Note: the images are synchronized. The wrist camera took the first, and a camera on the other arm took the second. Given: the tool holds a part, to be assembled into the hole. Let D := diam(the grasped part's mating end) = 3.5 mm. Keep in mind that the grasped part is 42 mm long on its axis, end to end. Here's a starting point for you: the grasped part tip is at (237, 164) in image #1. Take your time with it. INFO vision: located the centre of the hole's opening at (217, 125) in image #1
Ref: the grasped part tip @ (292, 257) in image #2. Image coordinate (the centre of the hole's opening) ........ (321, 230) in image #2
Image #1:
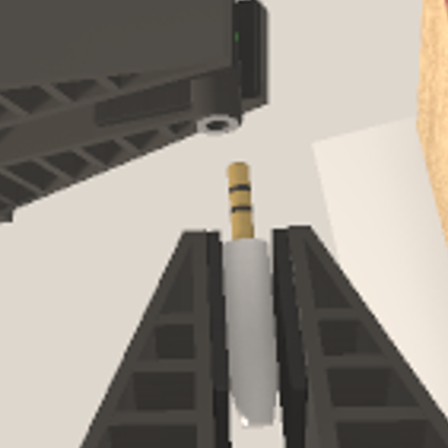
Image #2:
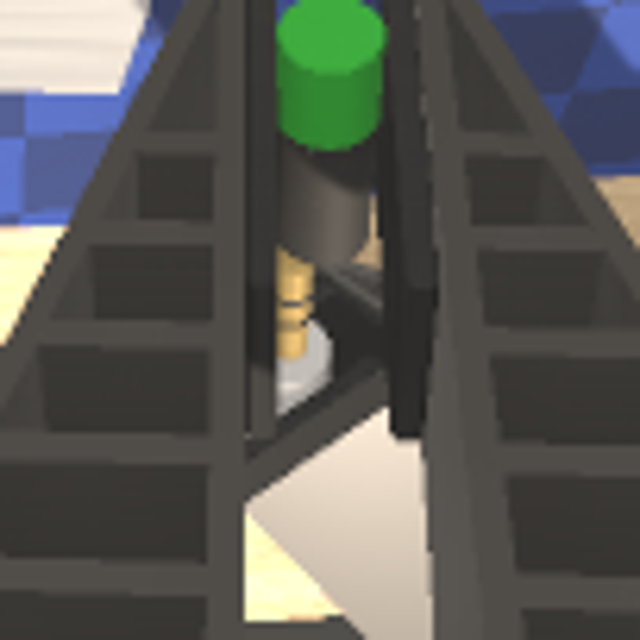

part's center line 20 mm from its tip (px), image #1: (246, 282)
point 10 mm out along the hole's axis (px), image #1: (220, 181)
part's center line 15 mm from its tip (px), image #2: (288, 354)
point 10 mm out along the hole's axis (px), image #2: (317, 301)
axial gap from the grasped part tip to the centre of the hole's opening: 6.7 mm
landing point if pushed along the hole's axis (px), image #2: (294, 208)
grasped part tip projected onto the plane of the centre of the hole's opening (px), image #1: (235, 126)

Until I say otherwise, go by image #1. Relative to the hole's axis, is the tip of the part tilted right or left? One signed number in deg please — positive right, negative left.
-1

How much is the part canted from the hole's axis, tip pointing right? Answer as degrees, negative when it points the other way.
-1

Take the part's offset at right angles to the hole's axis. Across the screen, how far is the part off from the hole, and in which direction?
3.0 mm to the right
